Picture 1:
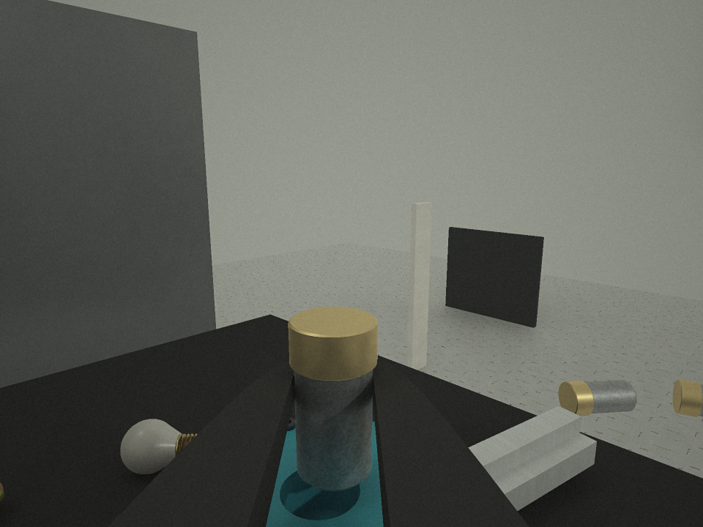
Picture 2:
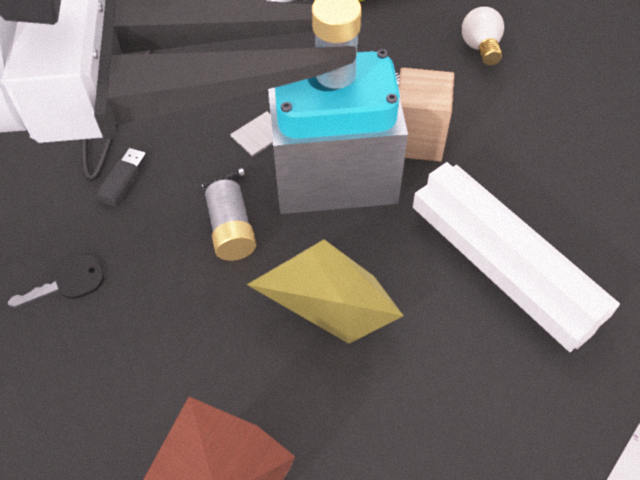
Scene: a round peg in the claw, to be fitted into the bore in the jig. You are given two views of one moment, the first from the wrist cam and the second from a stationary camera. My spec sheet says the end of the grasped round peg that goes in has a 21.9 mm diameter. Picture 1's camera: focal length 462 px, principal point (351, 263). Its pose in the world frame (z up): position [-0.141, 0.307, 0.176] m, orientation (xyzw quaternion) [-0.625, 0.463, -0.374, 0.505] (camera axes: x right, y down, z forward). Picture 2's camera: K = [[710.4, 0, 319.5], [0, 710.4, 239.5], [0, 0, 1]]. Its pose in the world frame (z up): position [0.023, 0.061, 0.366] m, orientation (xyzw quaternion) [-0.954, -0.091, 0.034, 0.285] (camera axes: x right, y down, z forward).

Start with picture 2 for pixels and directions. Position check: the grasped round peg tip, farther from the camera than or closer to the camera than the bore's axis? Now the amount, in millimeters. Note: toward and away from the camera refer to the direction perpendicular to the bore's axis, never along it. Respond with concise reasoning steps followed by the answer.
Picture 2: tip at (336, 76), bore at (327, 76)
Picture 1: tip at (334, 470), bore at (320, 490)
Let g be the gap along the axis, d the offset away from picture 2's camera, and s the offset to the right in picture 2
s ≈ 4.7 mm
In picture 2 it looks 0.0 mm out along the axis: 0.72 g + 0.69 d - 0.01 s = 0.0
In picture 1 it looks 4.3 mm across the axis (right is positive): -0.98 d + 0.19 s = 4.3
Solving: g = 3.4 mm, d = -3.5 mm
So: 3.5 mm closer
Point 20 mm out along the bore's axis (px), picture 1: (319, 426)
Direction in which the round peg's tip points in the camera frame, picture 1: [0.00, 0.98, 0.21]
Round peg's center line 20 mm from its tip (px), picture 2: (336, 48)
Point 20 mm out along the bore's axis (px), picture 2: (327, 49)
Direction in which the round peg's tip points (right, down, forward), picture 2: [0.01, 0.55, 0.84]
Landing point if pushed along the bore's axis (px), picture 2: (335, 81)
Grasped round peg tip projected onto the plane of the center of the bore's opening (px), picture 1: (334, 480)
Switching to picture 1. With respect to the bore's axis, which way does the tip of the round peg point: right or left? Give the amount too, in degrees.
0°
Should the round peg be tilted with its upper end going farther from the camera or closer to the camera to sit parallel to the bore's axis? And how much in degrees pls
0°
